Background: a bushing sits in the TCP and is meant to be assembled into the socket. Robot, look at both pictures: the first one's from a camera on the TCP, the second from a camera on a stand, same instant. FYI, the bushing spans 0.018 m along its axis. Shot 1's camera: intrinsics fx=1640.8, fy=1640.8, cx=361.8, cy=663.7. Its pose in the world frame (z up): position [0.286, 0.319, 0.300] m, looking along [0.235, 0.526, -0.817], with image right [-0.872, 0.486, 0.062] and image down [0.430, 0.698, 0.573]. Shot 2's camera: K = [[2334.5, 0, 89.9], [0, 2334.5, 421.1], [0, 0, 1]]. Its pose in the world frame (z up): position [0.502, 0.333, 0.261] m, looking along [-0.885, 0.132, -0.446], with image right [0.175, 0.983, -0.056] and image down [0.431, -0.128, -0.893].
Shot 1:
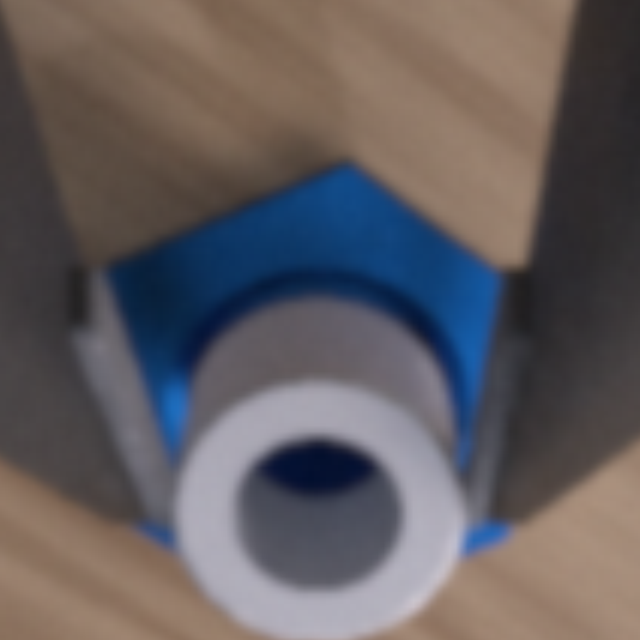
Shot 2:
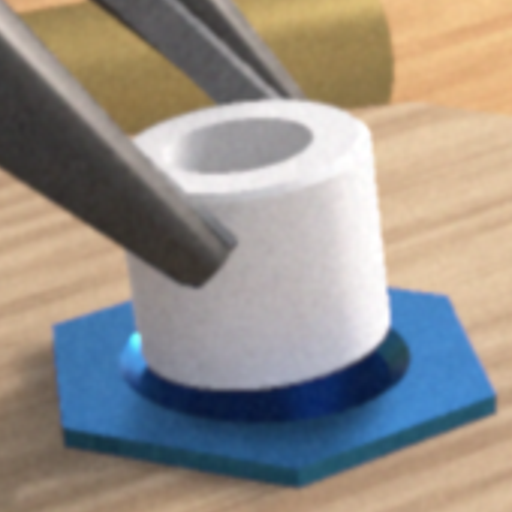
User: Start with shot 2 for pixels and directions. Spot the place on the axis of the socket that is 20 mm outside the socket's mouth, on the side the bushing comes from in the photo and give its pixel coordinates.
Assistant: (259, 151)

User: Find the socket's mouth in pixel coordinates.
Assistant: (264, 357)

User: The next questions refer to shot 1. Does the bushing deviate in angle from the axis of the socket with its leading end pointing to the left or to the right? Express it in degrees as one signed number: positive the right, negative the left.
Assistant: 2

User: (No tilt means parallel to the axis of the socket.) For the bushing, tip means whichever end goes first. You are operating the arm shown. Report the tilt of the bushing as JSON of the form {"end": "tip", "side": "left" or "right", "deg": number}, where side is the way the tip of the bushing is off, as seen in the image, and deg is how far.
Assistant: {"end": "tip", "side": "right", "deg": 2}

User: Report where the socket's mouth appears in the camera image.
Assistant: (318, 413)

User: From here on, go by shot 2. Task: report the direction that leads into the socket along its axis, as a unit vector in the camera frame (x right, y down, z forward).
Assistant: [0.06, 0.89, 0.45]

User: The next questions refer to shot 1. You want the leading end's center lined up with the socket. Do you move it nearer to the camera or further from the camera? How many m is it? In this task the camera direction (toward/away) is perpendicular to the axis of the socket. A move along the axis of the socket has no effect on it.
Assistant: 0.0000 m

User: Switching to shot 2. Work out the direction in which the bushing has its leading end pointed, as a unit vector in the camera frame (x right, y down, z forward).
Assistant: [0.15, 0.88, 0.45]

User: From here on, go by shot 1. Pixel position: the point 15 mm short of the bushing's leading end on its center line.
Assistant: (318, 499)

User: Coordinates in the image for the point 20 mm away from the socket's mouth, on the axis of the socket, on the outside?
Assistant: (328, 529)

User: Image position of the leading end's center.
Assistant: (318, 427)

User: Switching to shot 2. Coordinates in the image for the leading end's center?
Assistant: (263, 331)

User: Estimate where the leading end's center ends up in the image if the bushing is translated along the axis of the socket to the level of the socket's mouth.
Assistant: (264, 358)

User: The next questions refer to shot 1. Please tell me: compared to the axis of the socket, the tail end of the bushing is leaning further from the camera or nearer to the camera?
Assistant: nearer

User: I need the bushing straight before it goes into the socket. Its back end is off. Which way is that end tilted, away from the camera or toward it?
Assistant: Toward the camera.

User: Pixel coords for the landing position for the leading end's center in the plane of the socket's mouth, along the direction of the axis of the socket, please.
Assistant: (317, 413)

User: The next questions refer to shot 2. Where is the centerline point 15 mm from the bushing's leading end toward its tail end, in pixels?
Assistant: (243, 178)

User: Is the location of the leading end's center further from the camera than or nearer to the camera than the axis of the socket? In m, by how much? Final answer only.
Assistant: nearer, 0.0001 m
